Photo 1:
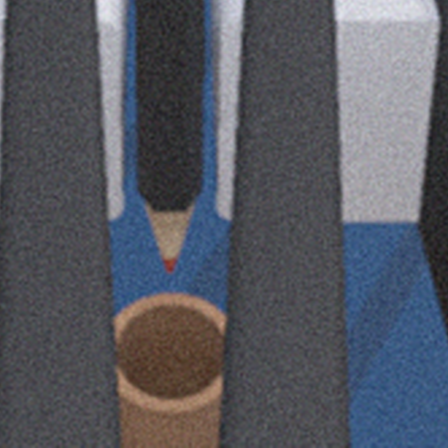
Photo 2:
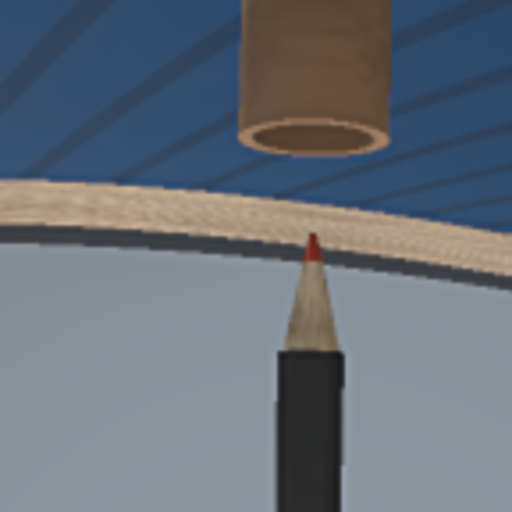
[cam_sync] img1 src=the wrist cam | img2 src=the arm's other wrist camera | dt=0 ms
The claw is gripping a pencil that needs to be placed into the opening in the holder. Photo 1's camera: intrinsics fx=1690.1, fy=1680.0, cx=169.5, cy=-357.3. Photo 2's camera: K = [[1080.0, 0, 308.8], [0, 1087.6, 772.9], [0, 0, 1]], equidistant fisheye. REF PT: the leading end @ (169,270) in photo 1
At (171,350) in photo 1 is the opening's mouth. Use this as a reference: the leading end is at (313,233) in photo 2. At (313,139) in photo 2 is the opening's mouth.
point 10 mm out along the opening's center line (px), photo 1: (171,298)
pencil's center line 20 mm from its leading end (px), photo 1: (169,158)
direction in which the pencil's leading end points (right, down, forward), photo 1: [0.00, 0.86, 0.50]
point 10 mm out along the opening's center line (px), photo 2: (312,219)
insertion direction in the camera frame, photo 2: [0.02, -0.95, -0.32]
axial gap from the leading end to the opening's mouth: 11.1 mm
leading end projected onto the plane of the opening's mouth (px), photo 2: (315,145)
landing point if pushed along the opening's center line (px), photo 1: (169,328)
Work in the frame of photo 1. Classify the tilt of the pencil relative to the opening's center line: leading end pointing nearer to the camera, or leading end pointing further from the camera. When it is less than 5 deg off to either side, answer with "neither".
neither
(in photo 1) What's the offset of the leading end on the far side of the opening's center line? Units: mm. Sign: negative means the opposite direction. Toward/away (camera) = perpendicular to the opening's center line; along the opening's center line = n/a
3.3
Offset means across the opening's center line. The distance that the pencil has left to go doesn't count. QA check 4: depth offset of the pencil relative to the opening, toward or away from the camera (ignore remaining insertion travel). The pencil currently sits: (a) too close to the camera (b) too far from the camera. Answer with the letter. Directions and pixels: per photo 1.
b
